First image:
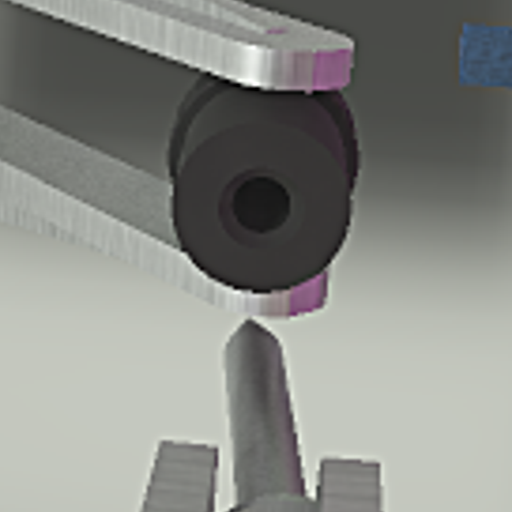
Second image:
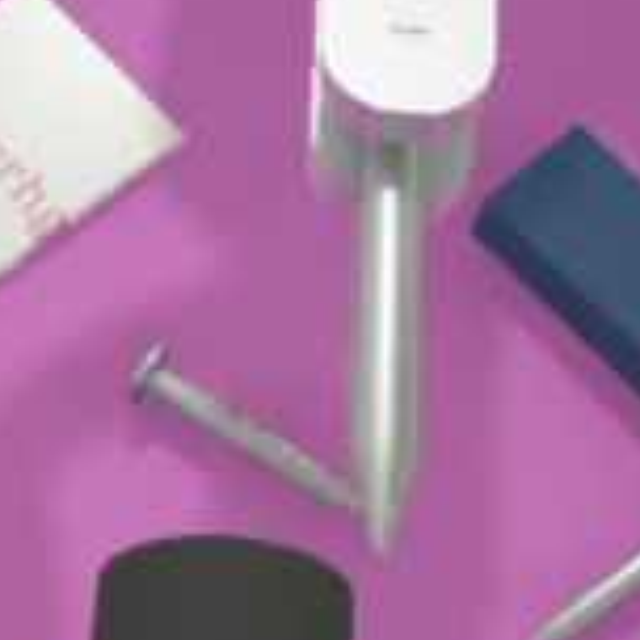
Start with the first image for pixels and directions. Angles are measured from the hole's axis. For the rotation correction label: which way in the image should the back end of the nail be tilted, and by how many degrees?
Left, 4°
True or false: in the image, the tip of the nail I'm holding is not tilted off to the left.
False
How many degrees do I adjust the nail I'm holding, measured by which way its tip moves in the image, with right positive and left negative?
4°
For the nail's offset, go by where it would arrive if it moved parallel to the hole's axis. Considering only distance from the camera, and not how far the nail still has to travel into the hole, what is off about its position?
It is too far from the camera
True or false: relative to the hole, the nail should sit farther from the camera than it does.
False
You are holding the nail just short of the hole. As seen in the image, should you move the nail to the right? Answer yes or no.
Yes
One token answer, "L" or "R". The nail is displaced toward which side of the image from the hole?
L
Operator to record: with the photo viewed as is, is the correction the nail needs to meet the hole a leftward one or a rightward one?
Rightward
